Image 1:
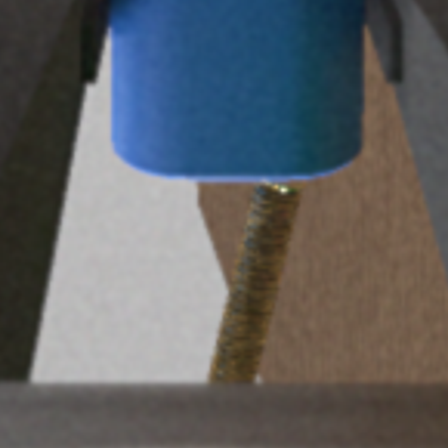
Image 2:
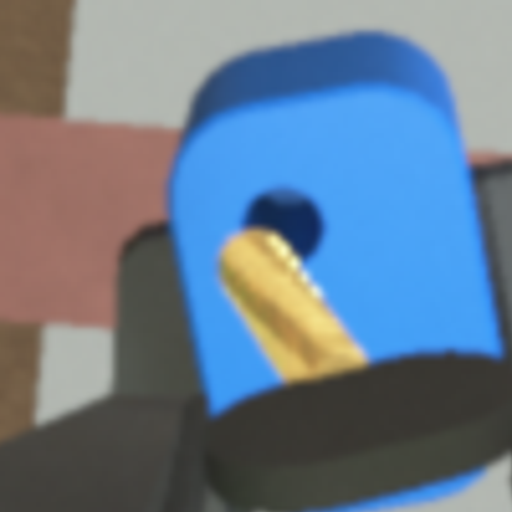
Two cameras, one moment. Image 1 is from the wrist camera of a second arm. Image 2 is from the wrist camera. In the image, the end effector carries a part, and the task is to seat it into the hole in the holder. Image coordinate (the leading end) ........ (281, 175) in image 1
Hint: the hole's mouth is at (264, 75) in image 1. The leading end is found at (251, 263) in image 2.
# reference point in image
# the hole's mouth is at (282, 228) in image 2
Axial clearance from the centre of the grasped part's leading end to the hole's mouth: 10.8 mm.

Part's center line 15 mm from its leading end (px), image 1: (247, 315)
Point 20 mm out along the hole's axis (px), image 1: (263, 264)
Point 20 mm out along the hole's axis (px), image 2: (274, 307)
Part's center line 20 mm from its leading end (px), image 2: (314, 354)
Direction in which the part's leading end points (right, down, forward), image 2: [-0.24, -0.18, 0.95]
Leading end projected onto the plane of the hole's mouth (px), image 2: (257, 223)
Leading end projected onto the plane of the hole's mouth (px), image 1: (282, 72)
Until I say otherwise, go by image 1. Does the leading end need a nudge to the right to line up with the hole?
No
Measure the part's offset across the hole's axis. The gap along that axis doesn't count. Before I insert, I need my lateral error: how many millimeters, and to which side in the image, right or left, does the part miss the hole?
1.7 mm, right
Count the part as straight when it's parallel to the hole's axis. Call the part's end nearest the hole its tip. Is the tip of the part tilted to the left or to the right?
The tip is tilted to the right.
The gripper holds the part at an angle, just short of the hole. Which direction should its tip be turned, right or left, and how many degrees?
Left, 13 degrees
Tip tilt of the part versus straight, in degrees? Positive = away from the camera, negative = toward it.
+4°
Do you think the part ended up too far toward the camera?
No
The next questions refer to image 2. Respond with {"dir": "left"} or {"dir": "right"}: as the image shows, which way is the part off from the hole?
{"dir": "left"}
